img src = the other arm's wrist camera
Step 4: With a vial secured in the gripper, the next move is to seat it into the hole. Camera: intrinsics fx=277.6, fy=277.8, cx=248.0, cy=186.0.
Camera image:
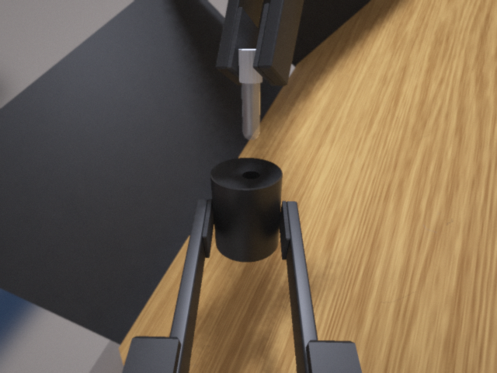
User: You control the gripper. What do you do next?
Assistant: It's lined up and straight, so push it straight in.
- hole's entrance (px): (251, 175)
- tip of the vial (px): (251, 139)
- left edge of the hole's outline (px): (242, 175)
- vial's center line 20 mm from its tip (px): (251, 96)
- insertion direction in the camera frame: [0.01, 0.88, 0.48]
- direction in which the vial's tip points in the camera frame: [0.01, 0.88, 0.48]

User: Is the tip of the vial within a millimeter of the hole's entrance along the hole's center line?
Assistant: no
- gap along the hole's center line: 19.3 mm
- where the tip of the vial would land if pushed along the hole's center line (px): (251, 175)
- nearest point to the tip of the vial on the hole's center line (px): (251, 139)
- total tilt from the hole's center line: 0.4 degrees
